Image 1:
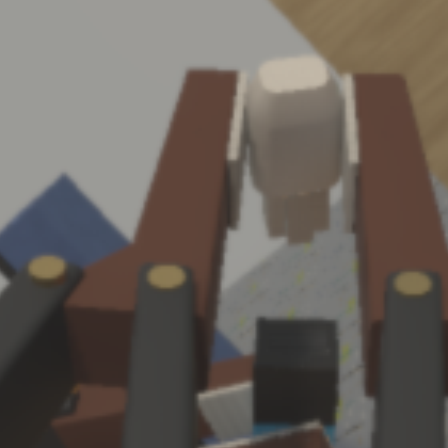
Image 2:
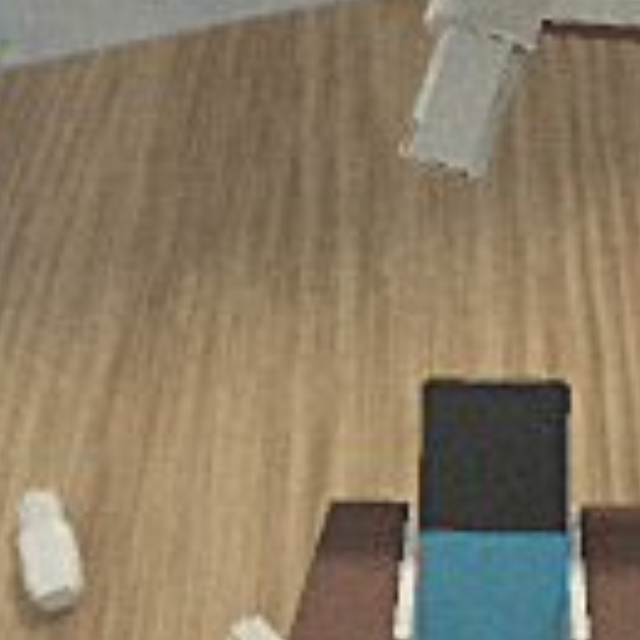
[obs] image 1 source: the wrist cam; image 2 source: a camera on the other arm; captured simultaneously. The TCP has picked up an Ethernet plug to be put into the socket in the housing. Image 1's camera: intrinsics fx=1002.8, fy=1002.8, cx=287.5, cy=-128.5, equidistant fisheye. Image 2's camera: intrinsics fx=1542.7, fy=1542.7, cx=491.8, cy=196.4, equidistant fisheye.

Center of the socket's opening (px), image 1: (296, 341)
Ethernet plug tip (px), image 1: (295, 222)
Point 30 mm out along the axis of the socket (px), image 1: (301, 218)
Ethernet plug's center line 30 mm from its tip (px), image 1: (294, 114)
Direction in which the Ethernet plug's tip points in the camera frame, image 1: [0.01, 0.85, 0.52]
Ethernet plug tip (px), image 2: (431, 163)
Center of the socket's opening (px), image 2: (496, 379)
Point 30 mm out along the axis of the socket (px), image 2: (502, 111)
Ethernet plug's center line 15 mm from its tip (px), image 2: (475, 38)
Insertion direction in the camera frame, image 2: [-0.02, 1.00, -0.08]
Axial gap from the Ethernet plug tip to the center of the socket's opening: 23.8 mm
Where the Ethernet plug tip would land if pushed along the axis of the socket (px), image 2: (426, 377)
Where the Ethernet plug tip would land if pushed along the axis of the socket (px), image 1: (292, 317)

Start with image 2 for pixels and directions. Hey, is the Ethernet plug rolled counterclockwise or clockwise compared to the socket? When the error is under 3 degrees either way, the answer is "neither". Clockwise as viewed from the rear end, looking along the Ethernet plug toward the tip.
Counterclockwise

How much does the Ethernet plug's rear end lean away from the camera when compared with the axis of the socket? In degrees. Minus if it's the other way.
-2

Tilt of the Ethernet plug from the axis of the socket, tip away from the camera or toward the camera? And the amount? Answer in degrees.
Away, 2 degrees

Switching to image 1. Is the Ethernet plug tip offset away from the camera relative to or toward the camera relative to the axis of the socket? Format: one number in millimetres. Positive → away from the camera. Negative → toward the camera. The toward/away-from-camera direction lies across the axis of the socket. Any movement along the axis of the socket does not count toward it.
7.8
